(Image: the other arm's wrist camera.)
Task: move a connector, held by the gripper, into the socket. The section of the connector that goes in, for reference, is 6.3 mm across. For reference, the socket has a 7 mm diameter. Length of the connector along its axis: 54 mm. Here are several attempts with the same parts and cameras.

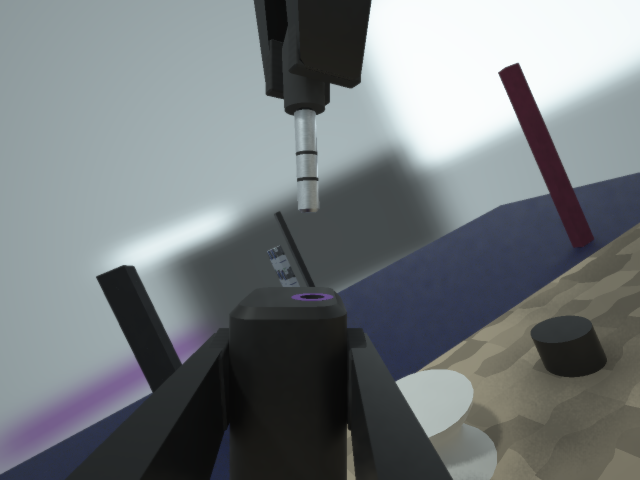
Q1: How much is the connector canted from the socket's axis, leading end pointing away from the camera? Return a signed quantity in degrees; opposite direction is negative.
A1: 1
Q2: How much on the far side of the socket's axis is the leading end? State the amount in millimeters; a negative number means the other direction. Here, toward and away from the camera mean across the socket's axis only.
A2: 5.3

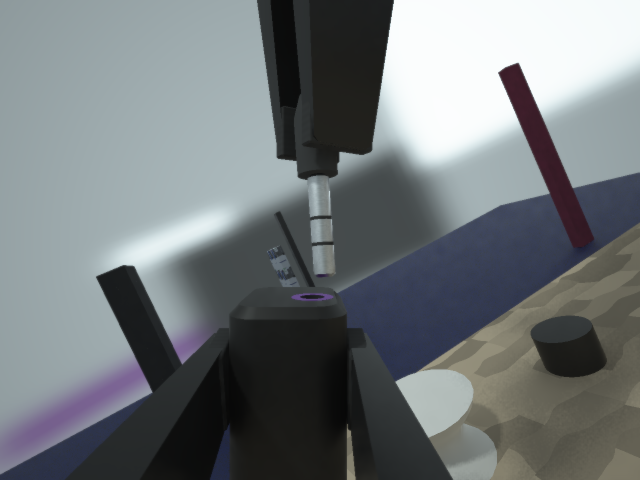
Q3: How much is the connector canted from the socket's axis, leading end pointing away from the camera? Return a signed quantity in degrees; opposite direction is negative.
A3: -5
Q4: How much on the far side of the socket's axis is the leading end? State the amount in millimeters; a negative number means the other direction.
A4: 2.9

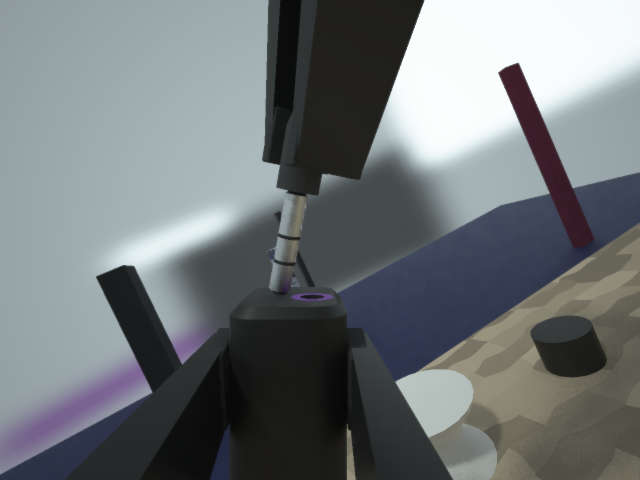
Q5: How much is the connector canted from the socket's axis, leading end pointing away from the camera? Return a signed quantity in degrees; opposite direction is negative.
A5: 10
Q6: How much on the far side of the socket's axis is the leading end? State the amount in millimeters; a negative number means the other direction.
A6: 5.6

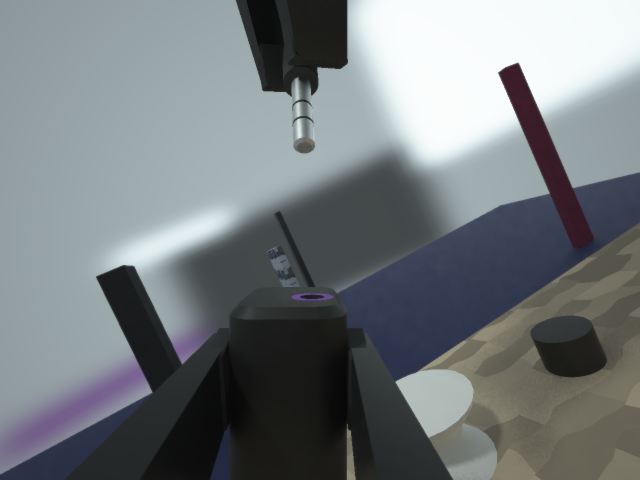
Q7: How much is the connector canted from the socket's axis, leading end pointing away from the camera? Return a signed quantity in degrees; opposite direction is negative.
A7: -32
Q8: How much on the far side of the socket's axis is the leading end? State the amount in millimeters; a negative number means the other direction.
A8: 3.5

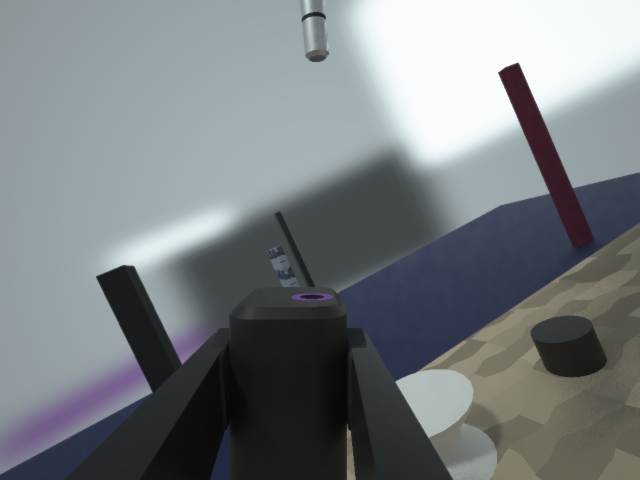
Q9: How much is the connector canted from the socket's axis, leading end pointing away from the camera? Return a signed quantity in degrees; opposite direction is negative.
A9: 5
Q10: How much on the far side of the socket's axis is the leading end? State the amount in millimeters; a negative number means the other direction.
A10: -5.0
